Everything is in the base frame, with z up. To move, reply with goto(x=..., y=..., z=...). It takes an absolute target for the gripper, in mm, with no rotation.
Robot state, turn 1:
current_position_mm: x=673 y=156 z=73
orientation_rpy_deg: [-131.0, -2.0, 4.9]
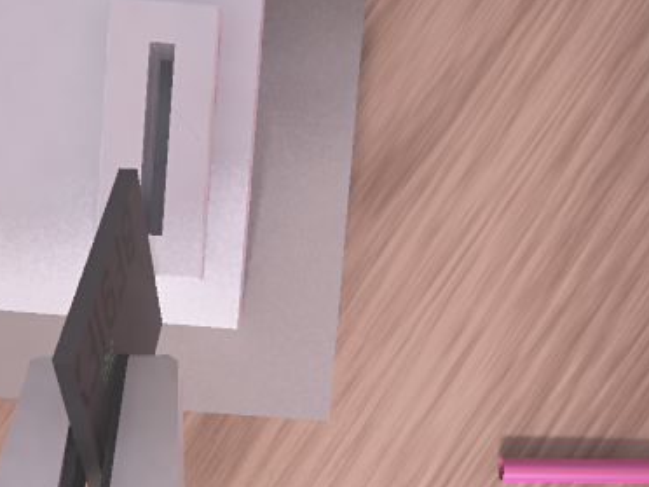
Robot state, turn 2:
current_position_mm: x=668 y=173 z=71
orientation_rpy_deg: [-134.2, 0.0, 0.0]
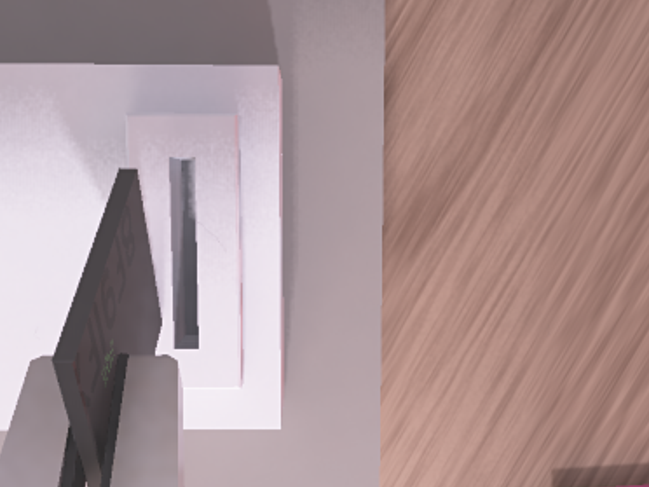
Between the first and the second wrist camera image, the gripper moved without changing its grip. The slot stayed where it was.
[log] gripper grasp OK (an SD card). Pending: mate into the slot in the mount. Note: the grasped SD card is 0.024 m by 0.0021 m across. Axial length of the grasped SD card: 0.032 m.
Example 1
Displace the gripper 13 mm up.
goto(x=668, y=173, z=84)
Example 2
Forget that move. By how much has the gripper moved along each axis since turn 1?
x=-5 y=17 z=-2
